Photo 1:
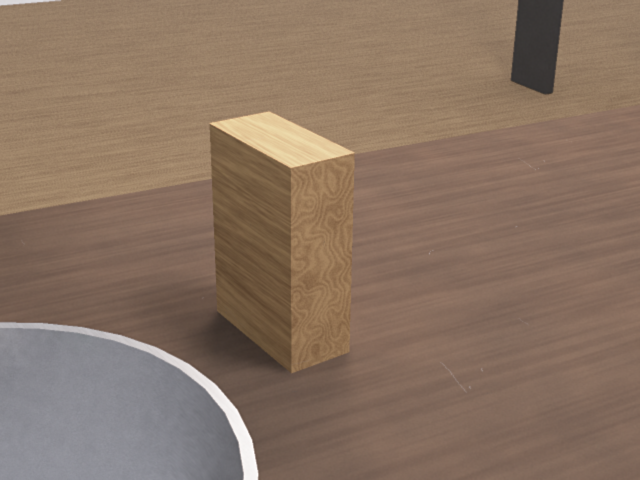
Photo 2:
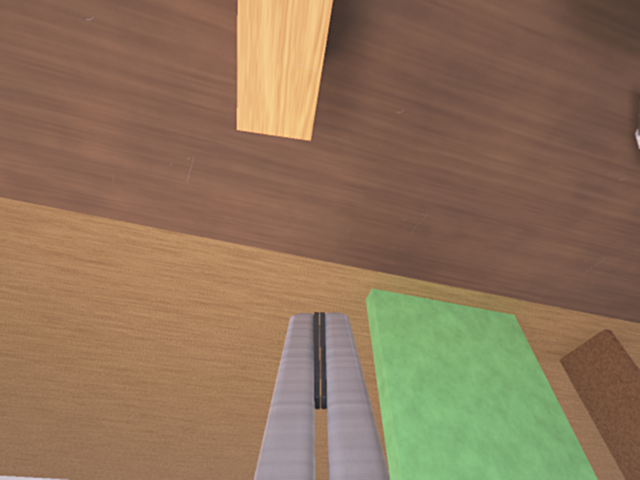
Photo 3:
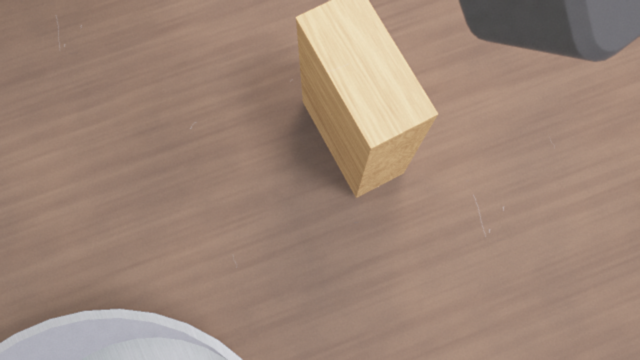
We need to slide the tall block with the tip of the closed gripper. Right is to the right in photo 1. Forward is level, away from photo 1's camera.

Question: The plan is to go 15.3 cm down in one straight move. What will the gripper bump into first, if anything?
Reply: The tall block
